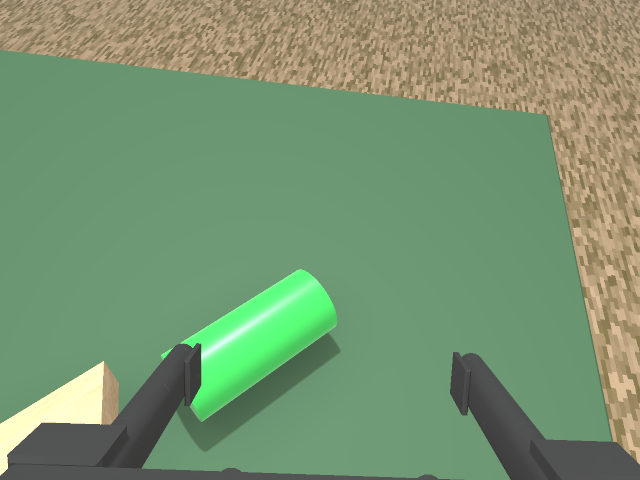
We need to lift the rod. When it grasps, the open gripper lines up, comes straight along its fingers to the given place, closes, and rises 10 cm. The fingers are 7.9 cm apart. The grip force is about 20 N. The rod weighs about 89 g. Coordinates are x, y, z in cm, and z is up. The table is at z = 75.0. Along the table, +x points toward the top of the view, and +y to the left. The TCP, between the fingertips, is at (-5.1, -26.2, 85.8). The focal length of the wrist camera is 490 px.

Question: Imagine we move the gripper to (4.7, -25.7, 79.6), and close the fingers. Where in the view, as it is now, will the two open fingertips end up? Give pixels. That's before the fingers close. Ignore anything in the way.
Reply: (238, 251) and (383, 256)

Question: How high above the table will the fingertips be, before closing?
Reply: 4.6 cm

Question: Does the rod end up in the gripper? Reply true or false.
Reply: false
